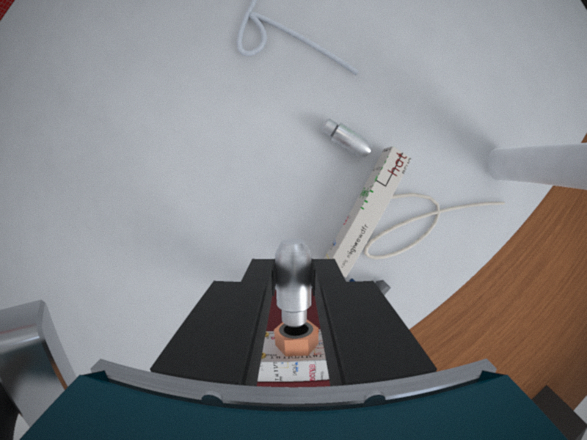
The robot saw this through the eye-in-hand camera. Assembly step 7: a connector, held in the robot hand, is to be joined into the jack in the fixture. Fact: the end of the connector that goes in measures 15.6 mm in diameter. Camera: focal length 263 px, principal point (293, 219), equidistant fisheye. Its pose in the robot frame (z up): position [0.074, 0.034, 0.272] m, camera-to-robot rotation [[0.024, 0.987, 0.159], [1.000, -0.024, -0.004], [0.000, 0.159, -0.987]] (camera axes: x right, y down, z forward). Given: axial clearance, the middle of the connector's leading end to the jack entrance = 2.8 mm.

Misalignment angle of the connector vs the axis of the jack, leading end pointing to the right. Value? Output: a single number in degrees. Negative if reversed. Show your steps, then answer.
Leading end at (294, 322)
50 mm back along its center line: (292, 247)
If it were straight, that would be at (290, 247)
The difference has a component of 2.3 px to the right
At about 1.75 px/mm, that's 2.3 / 1.75 = 1.3 mm
Its back end leans asin(1.3 / 50) = 1° that way, so its leading end points to the left
Final answer: -1
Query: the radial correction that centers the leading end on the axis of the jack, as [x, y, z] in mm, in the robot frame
[0.0, 0.9, 3.5]
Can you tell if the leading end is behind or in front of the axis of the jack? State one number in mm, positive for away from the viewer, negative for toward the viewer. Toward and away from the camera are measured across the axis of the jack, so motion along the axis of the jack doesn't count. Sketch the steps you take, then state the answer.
Leading end at (294, 322), jack at (296, 329)
Gap along the axis ≈ 2.8 mm
Pushed straight in, it lands at (294, 326)
Its miss has a component of 2.9 px away from the viewer
Scale that way ≈ 0.83 px/mm
Offset = 2.9 / 0.83 = 3.5 mm
Final answer: +3.5
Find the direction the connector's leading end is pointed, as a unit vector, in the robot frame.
[1.00, -0.01, 0.00]
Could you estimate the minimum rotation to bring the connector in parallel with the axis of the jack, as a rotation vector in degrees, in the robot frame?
[0, 0, 1]
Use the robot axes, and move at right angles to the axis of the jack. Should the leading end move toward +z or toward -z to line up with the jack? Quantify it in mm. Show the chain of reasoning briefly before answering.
Move to the right ≈ 0.8 mm, along [-0.02, 1.00, -0.02]
Move away from the viewer ≈ -3.5 mm, along [0.00, -0.02, -1.00]
z: 0.8 × -0.02 + -3.5 × -1.0 = 3.5 mm
Final answer: +z, 3.5 mm
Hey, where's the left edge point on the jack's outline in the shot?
(283, 329)
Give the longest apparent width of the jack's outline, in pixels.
25 px
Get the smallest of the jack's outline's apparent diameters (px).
13 px
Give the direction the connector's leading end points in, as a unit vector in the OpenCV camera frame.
[0.02, 0.99, 0.16]
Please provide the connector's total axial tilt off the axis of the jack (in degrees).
1°
